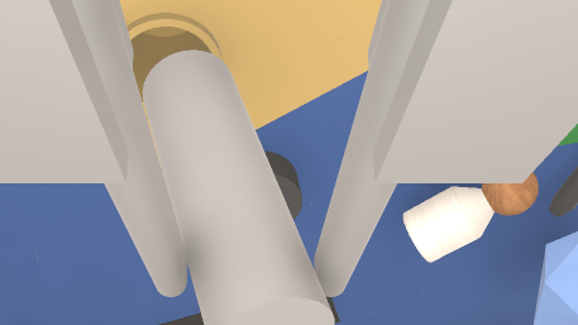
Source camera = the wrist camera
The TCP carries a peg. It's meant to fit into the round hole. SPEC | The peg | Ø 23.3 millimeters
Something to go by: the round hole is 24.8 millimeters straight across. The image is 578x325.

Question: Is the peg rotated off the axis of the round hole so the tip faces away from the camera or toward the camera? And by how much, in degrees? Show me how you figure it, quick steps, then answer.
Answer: Tip at [188, 91]
50 mm back along its center line: [236, 231]
If it were straight, that would be at [201, 236]
The difference has a component of 1.0 px toward the camera
At about 3.29 px/mm, that's 1.0 / 3.29 = 0.3 mm
Its tail end leans asin(0.3 / 50) = 0° that way
Final answer: 0 degrees
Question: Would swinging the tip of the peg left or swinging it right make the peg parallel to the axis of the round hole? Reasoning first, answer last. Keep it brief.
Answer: Tip at [188, 91]
50 mm back along its center line: [236, 231]
If it were straight, that would be at [201, 236]
The difference has a component of 35.4 px right
At about 4.83 px/mm, that's 35.4 / 4.83 = 7.3 mm
Its tail end leans asin(7.3 / 50) = 8° that way, so its tip points left
Final answer: Right
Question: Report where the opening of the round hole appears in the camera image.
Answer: [167, 69]
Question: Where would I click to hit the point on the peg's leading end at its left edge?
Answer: [142, 97]
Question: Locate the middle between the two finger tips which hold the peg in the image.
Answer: [250, 271]
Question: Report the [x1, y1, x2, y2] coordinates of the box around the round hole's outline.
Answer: [119, 26, 214, 108]
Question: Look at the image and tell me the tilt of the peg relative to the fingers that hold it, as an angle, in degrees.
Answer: 67 degrees
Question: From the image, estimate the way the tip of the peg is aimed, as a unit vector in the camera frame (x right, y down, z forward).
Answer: [-0.26, -0.74, 0.63]
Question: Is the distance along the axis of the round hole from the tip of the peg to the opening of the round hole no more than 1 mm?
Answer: No
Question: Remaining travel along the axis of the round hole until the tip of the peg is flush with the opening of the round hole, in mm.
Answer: 9.8 mm
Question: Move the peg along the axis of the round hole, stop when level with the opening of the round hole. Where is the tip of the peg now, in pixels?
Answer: [186, 68]
